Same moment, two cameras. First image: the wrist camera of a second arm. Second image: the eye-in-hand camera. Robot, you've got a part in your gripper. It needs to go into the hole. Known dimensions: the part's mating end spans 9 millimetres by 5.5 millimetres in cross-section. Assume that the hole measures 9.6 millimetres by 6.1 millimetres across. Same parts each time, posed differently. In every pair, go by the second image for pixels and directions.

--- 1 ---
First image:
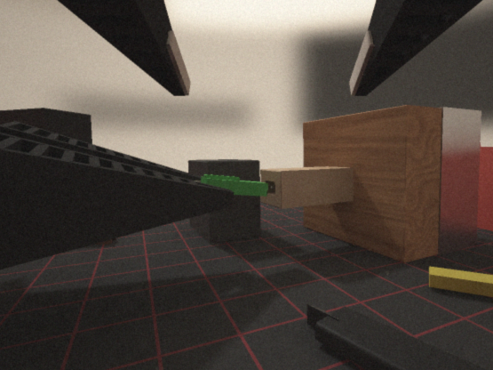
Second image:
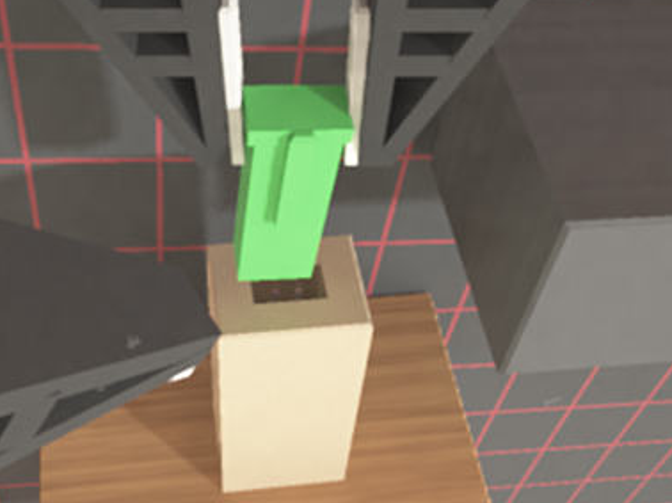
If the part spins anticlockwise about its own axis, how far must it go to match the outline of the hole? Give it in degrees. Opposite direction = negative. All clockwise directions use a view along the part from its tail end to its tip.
0
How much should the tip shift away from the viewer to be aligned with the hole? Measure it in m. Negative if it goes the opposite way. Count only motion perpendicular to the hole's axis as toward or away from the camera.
0.000
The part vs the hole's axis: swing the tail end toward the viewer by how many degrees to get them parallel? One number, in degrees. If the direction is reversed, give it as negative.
-6
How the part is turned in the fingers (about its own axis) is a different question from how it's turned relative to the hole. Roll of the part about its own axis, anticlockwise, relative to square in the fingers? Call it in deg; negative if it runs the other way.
8
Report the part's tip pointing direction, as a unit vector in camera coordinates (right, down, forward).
[-0.12, 0.45, 0.89]
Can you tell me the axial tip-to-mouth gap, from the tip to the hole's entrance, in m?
0.004 m

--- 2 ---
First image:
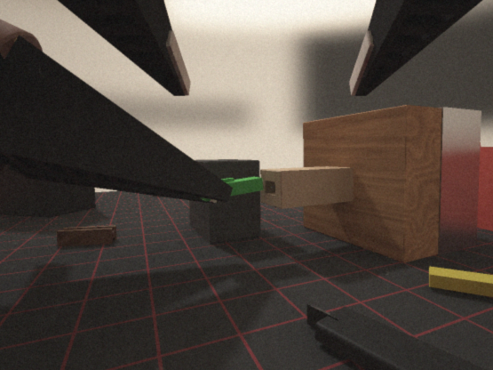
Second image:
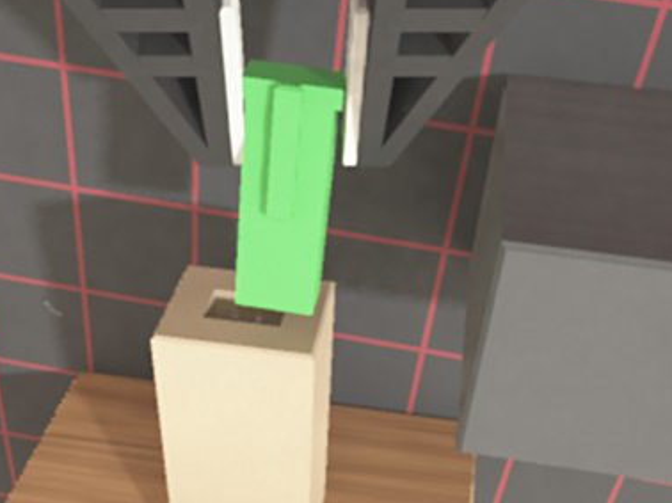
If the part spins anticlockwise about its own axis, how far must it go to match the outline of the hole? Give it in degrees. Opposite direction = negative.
-1
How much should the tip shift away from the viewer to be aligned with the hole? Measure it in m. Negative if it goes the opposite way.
0.003
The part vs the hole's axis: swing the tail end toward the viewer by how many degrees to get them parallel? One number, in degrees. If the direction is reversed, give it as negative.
5
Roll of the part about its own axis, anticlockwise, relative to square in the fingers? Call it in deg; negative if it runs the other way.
-9
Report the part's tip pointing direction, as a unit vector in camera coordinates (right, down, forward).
[-0.08, 0.80, 0.60]
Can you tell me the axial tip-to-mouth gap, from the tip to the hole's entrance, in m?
0.003 m

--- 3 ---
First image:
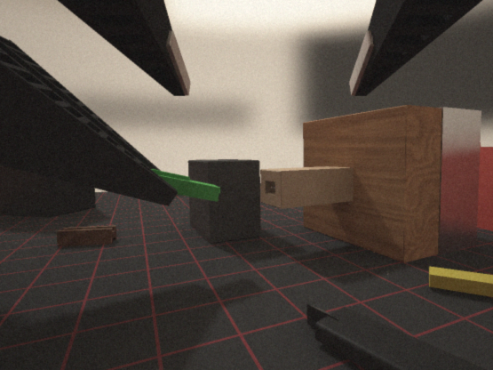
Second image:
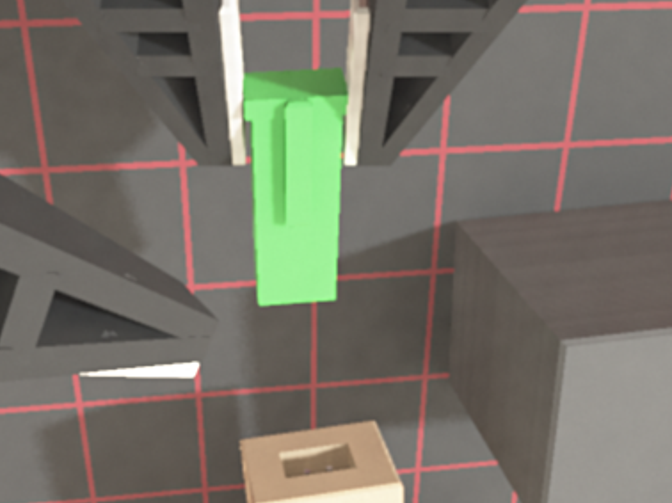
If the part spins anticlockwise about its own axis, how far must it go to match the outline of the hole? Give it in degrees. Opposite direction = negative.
2
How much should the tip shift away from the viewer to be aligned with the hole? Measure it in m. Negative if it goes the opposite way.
0.000
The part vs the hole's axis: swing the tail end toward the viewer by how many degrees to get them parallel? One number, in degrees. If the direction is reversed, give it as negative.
-14
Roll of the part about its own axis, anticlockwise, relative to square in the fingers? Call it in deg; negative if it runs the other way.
7
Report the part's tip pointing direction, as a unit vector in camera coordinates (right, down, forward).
[0.00, 0.70, 0.72]
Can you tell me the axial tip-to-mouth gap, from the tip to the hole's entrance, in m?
0.025 m

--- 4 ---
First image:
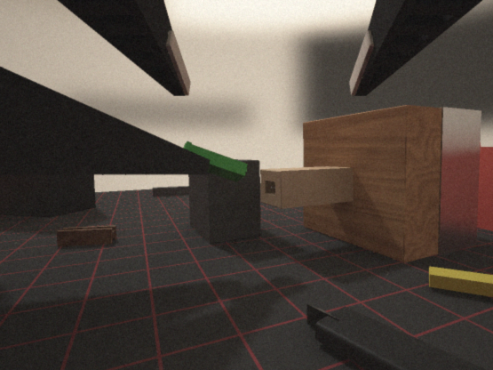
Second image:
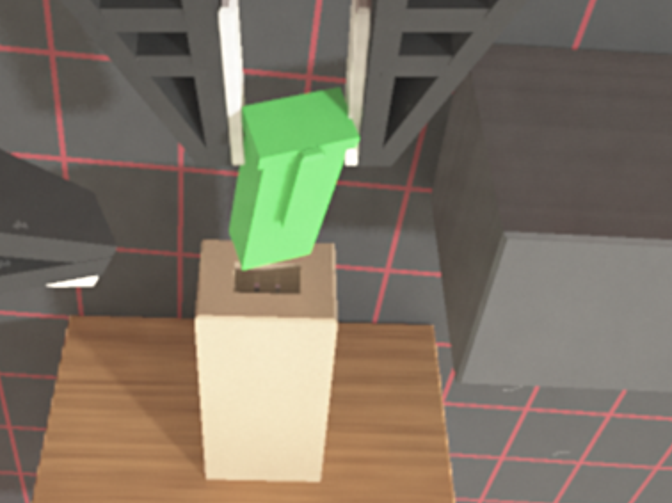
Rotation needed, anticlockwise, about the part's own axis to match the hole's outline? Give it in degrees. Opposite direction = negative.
-21
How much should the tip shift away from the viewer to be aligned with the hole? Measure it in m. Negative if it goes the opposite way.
0.007
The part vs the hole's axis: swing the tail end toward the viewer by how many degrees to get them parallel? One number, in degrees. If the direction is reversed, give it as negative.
-20
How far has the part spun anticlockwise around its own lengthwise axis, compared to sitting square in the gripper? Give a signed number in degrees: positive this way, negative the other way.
19
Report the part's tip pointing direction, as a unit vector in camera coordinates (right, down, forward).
[-0.15, 0.29, 0.94]
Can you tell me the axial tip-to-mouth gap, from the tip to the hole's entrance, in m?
0.013 m
